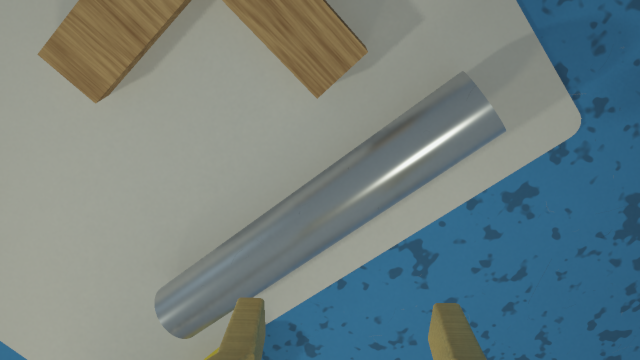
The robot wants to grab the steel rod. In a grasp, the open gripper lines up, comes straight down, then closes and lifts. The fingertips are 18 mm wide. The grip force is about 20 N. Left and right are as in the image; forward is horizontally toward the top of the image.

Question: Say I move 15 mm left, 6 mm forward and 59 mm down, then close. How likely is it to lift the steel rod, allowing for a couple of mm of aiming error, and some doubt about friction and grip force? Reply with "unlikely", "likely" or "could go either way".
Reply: unlikely

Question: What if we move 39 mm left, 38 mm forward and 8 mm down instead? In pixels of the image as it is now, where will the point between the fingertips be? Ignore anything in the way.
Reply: (229, 211)

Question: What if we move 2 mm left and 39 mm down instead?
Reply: (338, 254)

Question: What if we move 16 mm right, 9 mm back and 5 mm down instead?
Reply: (390, 328)
